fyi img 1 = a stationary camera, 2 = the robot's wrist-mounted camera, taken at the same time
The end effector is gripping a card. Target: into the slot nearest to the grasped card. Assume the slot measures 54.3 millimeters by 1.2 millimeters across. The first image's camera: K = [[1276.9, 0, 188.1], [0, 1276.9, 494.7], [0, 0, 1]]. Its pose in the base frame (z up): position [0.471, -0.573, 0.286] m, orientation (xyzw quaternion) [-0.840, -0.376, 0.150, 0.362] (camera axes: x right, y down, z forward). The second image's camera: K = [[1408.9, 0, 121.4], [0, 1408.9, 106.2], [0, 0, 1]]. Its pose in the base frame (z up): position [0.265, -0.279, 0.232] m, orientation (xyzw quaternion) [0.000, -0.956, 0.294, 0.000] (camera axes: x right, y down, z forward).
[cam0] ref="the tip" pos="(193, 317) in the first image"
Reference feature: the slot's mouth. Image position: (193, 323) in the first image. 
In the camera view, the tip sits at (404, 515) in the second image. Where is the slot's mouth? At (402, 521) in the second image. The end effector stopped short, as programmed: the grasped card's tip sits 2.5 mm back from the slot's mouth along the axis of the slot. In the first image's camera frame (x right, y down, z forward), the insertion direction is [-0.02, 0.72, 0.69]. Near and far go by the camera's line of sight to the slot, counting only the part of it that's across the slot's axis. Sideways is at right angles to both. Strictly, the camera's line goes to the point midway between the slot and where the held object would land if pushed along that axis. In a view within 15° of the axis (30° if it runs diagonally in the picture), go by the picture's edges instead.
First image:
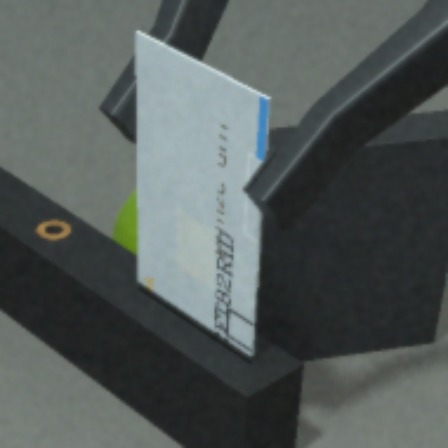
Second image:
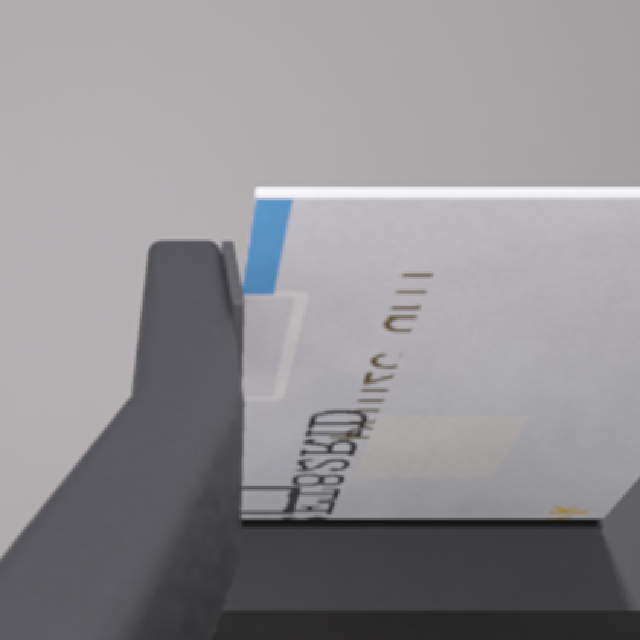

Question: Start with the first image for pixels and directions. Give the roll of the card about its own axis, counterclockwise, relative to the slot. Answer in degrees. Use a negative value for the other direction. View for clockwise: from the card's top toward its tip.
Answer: 0
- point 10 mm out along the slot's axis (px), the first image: (193, 297)
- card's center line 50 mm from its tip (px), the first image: (197, 179)
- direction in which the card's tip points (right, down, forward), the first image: [-0.02, 0.72, 0.69]
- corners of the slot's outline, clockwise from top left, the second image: (213, 516), (590, 516), (592, 525), (213, 525)
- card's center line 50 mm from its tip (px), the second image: (482, 364)
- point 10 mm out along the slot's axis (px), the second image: (414, 496)
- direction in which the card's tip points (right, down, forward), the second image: [0.00, 0.56, 0.83]
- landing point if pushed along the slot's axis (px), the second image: (401, 520)
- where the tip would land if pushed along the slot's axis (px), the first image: (193, 323)
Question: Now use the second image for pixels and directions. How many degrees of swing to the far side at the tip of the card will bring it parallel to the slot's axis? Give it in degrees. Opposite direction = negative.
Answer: 0
